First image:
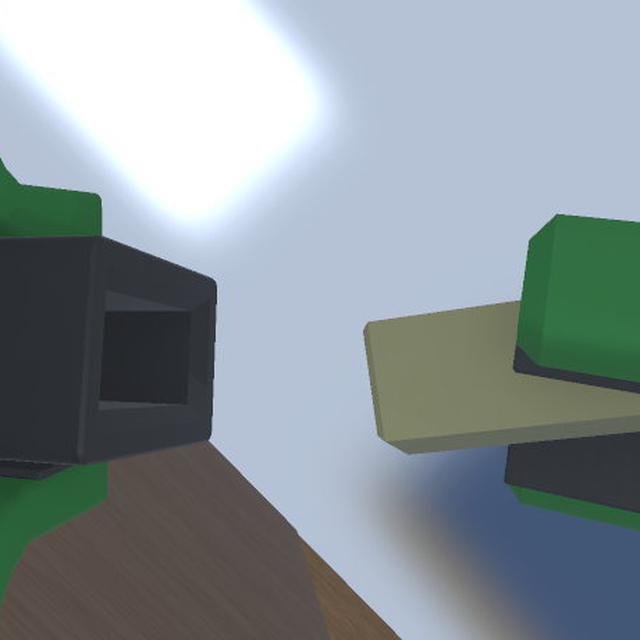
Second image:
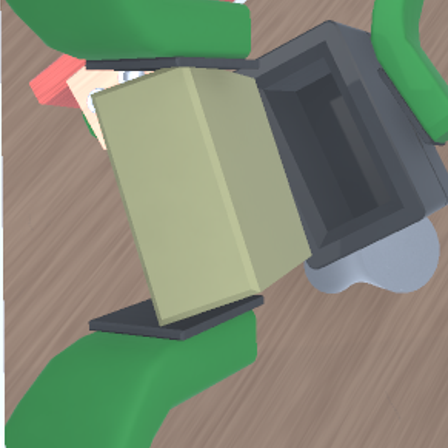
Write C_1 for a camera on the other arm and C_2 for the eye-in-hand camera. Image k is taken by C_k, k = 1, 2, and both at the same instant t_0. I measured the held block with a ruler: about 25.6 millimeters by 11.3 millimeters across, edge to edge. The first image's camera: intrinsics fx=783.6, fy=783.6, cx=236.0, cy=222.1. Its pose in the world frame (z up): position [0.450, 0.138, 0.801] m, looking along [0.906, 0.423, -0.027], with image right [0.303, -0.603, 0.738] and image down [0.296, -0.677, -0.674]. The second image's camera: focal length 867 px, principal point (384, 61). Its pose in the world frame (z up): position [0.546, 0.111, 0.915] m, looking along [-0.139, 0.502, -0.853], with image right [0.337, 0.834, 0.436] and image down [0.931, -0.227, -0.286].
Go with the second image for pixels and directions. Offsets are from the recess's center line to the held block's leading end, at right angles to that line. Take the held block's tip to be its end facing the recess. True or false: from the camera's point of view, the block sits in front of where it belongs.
False
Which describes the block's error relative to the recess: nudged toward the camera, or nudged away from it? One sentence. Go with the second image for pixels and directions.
It's nudged away from the camera.
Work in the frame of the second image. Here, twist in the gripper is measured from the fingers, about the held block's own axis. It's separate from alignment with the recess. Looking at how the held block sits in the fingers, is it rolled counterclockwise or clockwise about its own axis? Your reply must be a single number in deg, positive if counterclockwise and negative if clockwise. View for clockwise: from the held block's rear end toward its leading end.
18
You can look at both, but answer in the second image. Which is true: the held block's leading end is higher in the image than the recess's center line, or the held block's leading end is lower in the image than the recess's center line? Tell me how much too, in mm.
lower, 3.4 mm
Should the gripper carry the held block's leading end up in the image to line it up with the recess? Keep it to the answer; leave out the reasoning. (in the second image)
yes
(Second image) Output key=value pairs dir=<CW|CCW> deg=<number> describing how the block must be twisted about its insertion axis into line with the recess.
dir=CCW deg=7
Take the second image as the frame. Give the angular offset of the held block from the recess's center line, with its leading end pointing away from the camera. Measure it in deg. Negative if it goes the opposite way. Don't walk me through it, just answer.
9
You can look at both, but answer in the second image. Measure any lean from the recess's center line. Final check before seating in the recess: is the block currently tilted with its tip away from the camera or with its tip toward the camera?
It is tilted with its tip 9° away from the camera.
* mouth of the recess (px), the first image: (163, 353)
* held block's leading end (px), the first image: (384, 396)
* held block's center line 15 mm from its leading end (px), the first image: (527, 379)
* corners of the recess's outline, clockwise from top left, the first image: (115, 288), (205, 311), (201, 405), (107, 411)
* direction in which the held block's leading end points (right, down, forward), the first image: [-0.96, 0.17, 0.24]
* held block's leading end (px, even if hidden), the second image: (246, 178)
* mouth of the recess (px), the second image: (321, 144)
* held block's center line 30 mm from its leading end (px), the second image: (172, 191)
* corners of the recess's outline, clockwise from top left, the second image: (258, 89), (320, 56), (388, 201), (323, 233)
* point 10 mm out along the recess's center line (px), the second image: (301, 146)
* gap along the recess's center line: 25.4 mm
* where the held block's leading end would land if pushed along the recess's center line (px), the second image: (307, 167)
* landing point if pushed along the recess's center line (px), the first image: (169, 388)
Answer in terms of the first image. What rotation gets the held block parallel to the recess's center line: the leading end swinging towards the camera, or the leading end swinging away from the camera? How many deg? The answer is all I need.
away, 2 degrees
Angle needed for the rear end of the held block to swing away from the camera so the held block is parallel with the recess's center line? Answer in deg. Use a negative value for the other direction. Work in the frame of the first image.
-2
